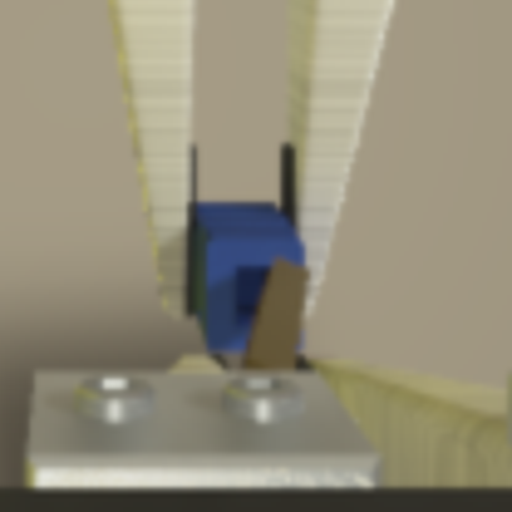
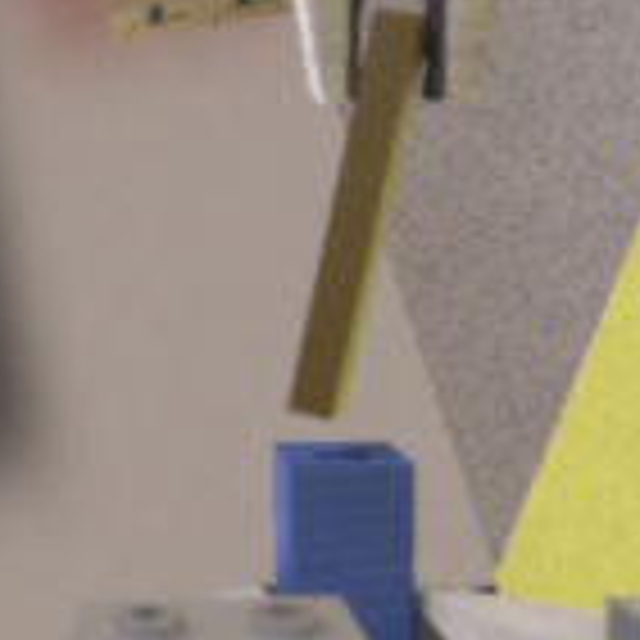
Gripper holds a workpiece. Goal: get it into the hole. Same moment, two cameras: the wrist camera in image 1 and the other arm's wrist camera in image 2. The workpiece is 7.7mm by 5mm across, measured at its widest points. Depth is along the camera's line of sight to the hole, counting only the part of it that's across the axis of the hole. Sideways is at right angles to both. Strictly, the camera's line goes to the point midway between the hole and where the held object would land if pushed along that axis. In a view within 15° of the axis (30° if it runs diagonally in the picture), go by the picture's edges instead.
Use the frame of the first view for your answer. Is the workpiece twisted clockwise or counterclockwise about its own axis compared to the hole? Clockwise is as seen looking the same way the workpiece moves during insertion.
Clockwise
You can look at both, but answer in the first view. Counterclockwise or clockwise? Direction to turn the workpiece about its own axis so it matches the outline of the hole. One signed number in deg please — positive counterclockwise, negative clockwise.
18
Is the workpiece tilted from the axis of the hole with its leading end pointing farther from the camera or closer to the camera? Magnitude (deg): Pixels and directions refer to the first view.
Farther, 6°
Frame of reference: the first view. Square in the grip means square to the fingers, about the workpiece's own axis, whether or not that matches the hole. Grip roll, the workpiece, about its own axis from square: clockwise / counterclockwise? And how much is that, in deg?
Clockwise, 18°
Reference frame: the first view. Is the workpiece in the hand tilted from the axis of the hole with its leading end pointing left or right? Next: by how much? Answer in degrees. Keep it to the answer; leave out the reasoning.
Right, 11°
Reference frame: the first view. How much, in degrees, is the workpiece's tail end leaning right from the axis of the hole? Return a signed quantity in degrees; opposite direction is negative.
-11
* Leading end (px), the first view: (283, 288)
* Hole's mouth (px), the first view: (255, 296)
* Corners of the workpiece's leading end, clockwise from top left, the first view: (275, 255), (310, 269), (291, 320), (256, 306)
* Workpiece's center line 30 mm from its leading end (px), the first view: (268, 357)
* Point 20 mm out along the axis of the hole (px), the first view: (277, 342)
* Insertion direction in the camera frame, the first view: [-0.01, -0.11, 0.99]
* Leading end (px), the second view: (314, 414)
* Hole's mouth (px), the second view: (340, 452)
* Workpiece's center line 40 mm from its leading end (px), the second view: (394, 57)
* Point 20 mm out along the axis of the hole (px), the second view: (339, 275)
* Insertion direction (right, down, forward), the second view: [0.01, 1.00, 0.04]
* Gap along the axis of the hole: 5 mm
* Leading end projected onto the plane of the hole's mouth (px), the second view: (315, 456)
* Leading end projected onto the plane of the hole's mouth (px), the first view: (278, 278)
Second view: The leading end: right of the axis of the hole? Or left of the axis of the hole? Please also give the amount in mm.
Left, 3 mm
